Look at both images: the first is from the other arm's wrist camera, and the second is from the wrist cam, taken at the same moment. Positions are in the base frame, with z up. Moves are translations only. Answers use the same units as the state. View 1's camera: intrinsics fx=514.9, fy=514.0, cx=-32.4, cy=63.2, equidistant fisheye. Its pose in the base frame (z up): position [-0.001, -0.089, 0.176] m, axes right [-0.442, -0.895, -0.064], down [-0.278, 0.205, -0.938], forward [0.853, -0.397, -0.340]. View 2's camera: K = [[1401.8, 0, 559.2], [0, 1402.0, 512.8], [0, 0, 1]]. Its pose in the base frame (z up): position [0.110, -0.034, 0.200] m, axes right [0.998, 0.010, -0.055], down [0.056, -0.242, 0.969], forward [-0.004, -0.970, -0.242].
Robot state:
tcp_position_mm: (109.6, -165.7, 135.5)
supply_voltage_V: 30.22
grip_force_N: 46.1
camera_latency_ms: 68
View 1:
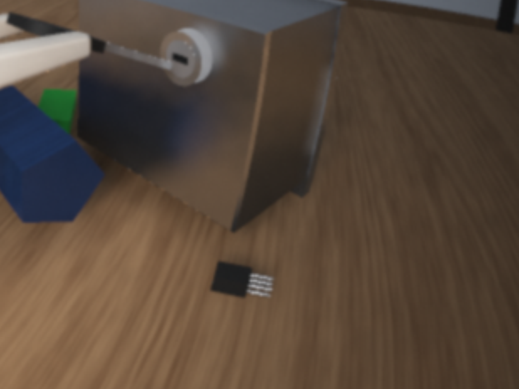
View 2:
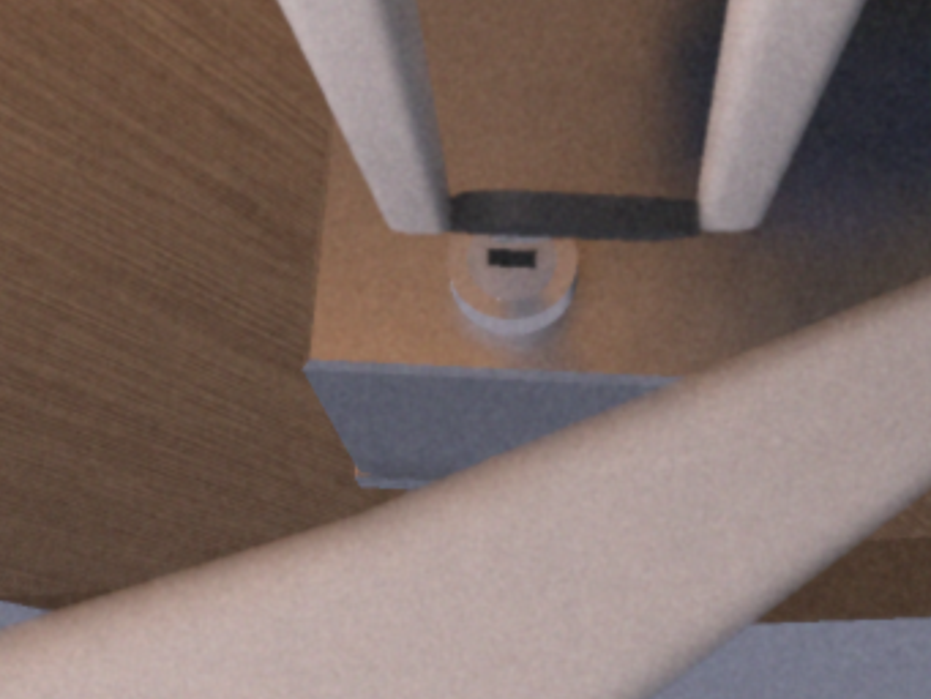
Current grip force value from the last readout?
46.1 N
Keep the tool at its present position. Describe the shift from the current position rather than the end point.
(0.0, 0.0, 0.0)
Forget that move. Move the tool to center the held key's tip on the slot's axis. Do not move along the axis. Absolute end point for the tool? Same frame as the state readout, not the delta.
(110.2, -165.7, 136.4)
